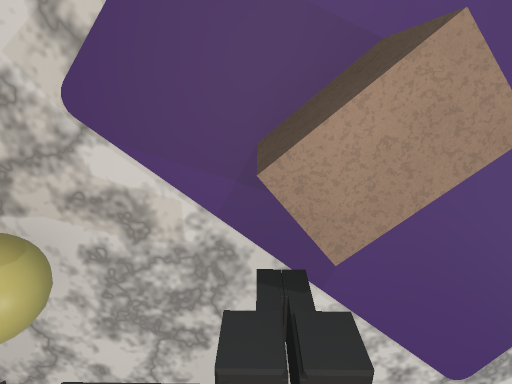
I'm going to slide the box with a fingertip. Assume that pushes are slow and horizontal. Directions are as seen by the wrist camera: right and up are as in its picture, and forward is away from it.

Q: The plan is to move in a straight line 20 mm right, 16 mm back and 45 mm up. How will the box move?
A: It slides along with almost no turn.

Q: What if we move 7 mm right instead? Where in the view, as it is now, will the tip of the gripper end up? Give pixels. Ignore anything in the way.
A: [295, 290]

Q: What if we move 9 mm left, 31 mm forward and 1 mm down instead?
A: [259, 274]

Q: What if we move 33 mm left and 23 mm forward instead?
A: [213, 276]

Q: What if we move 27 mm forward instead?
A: [276, 274]
